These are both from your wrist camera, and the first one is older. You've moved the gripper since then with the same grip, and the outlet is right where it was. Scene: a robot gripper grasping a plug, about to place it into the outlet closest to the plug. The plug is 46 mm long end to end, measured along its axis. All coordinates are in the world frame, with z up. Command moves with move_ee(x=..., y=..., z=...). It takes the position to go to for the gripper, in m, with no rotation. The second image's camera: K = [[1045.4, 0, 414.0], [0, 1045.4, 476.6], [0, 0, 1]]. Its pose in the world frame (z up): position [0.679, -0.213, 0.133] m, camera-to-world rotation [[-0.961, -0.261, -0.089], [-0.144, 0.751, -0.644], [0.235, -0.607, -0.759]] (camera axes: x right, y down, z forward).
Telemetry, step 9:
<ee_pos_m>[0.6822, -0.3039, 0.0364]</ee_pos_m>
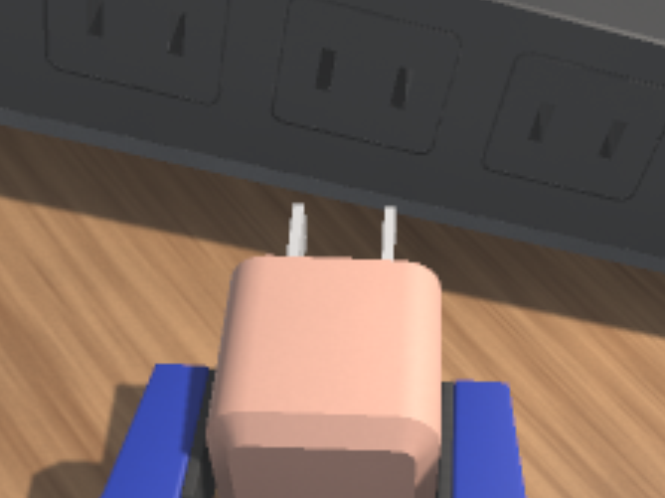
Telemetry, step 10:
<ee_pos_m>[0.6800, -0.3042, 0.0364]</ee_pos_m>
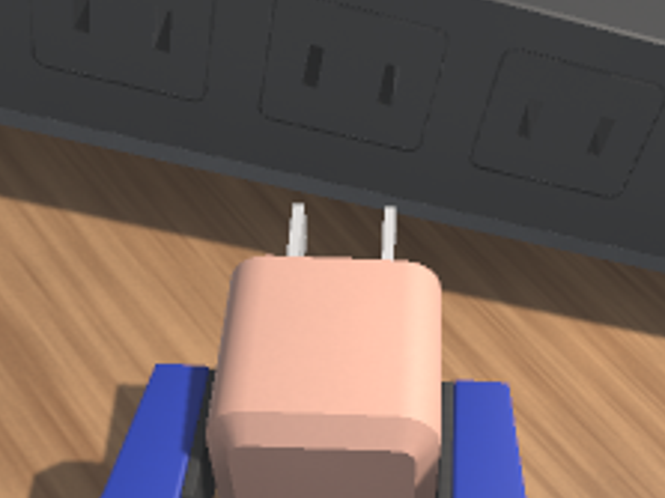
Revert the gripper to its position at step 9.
move_ee(x=0.6822, y=-0.3039, z=0.0364)

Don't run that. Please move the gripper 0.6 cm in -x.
move_ee(x=0.6740, y=-0.3042, z=0.0364)
